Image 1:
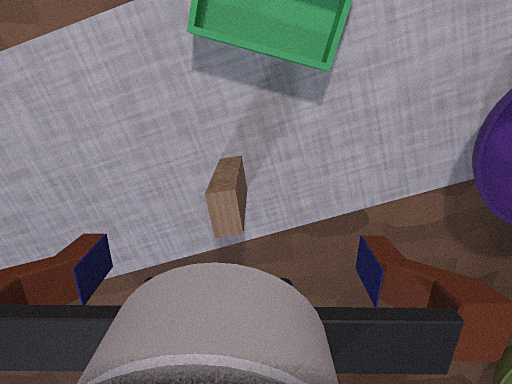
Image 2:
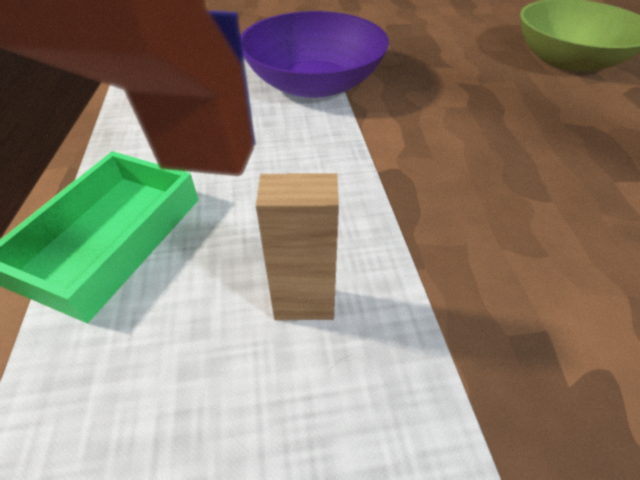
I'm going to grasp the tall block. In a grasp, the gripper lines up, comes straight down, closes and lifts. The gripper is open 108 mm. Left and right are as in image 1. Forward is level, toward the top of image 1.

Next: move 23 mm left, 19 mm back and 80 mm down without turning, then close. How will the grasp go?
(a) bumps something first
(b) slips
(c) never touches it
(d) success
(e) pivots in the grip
d

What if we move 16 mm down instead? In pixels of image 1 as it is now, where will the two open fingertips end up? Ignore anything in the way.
(125, 232) and (348, 233)

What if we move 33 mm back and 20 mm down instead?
(137, 283) and (338, 285)
